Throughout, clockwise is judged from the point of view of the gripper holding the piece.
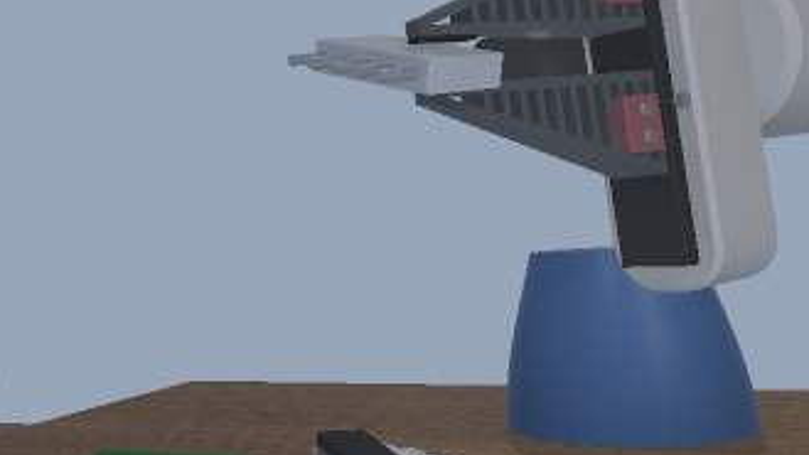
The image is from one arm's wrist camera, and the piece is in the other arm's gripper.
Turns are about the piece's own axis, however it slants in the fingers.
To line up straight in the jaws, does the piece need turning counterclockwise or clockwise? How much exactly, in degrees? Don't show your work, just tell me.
18° clockwise
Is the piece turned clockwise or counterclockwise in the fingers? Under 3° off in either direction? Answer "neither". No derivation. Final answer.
counterclockwise
